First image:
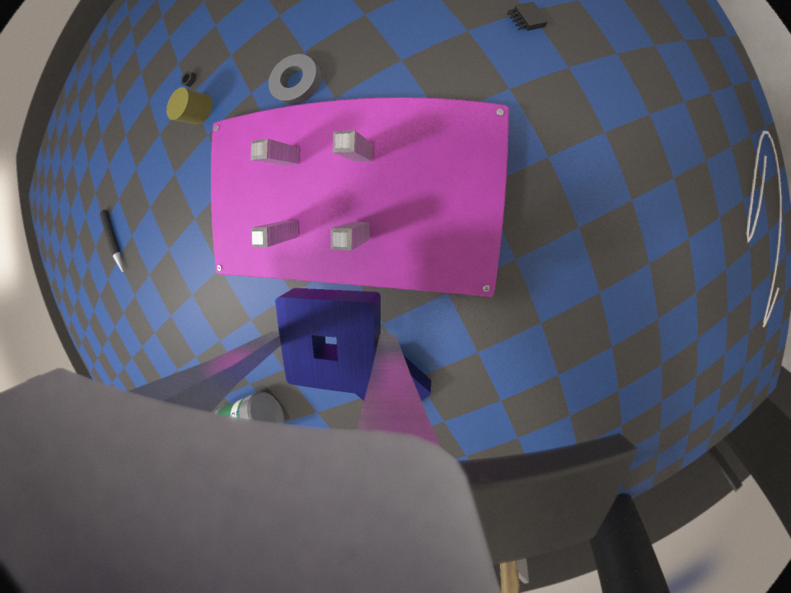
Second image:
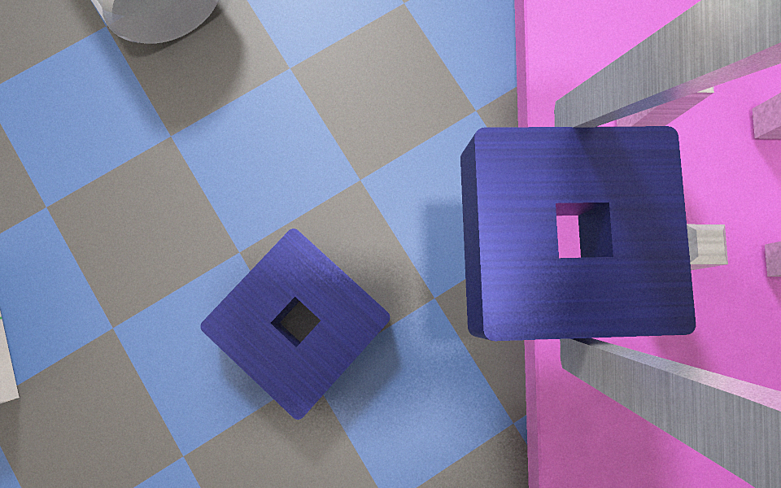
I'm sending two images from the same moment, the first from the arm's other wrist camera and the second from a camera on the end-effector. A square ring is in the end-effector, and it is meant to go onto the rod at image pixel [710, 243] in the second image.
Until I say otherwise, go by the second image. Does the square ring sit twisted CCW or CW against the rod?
It sits twisted 1.9° CCW.

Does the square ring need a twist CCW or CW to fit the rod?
It needs a 1.9° twist CW.

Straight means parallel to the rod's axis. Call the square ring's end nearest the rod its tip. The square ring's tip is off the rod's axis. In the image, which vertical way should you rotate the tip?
Down

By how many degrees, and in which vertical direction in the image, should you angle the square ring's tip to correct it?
1.8° down

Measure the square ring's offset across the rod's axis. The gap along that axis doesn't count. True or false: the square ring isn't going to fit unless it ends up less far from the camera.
False

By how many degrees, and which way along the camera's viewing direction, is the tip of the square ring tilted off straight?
2.1° toward the camera
